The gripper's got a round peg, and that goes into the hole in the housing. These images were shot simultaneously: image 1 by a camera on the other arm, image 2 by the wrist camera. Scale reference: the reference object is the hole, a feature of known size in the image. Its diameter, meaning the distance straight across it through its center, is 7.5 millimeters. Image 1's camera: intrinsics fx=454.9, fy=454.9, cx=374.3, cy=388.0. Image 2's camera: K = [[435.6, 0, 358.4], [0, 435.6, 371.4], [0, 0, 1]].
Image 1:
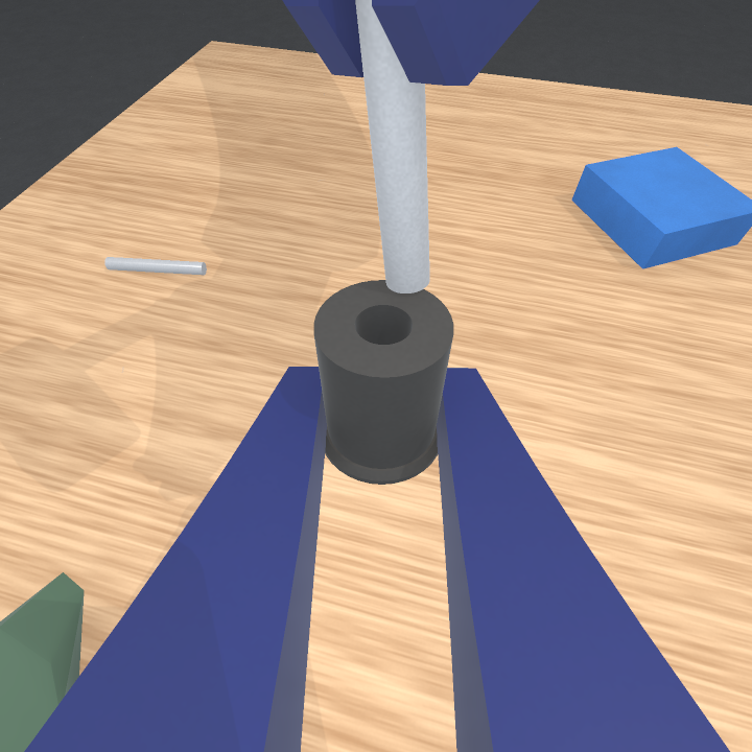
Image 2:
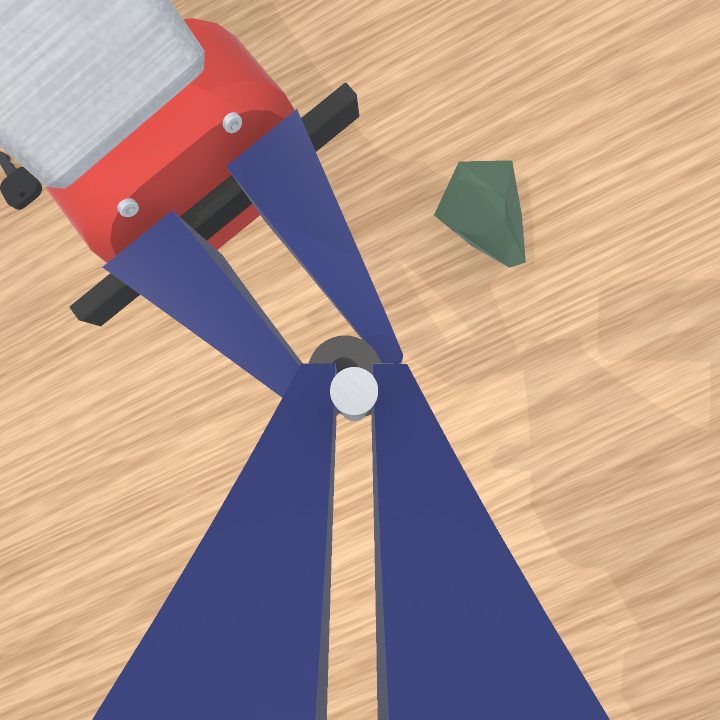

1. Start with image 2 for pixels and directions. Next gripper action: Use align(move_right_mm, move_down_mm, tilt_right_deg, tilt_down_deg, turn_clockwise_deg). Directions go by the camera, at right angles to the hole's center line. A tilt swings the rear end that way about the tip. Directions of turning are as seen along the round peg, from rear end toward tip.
align(-2.5, -8.6, -7, 1, 0)
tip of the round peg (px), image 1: [407, 280]
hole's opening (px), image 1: [383, 324]
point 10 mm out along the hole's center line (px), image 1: [385, 258]
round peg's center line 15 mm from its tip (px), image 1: [400, 170]
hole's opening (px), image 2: [344, 372]
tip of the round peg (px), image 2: [354, 408]
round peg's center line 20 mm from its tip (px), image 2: [354, 403]
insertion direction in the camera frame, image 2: [0.12, 0.11, 0.99]
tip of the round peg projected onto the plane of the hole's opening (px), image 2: [354, 408]
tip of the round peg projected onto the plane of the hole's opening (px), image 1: [407, 283]

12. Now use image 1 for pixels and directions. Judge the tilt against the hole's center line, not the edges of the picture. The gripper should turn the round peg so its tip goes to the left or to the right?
So the tip goes to the left.

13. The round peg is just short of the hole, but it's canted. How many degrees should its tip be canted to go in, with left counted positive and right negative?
+6.6°

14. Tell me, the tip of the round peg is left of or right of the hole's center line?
right

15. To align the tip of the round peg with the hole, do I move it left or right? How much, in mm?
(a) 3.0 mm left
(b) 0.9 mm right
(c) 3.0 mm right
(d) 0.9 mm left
a
